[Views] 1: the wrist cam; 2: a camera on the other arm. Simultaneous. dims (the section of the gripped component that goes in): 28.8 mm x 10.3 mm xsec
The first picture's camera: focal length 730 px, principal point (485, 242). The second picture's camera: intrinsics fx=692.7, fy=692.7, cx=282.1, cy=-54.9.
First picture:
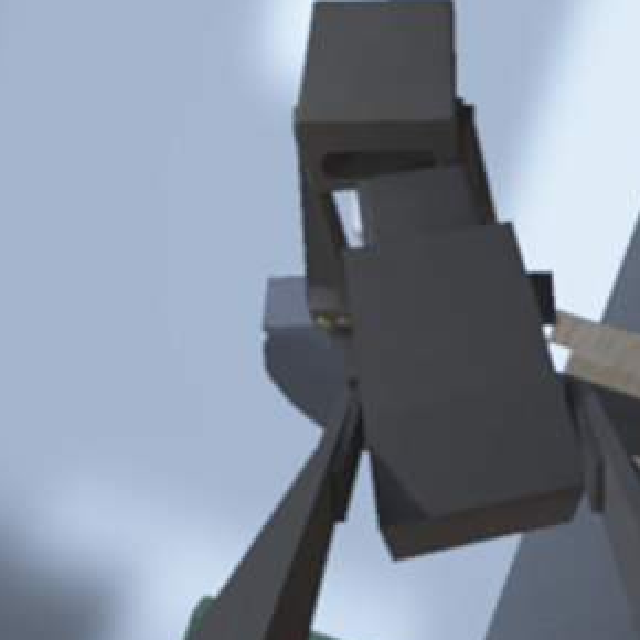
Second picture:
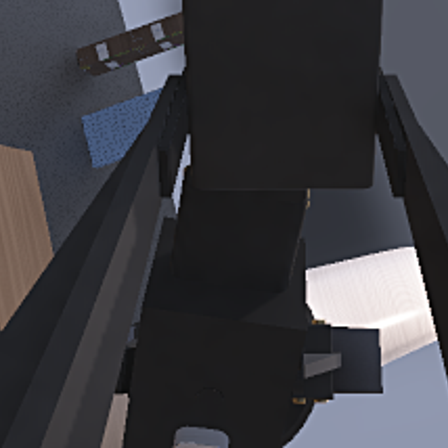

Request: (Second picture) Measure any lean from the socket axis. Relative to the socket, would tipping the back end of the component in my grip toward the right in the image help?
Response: Yes
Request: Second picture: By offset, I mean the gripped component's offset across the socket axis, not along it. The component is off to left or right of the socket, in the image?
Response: Left
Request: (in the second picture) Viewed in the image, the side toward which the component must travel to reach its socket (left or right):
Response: Right
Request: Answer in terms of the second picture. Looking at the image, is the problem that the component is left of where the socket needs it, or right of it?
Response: It's left of it.
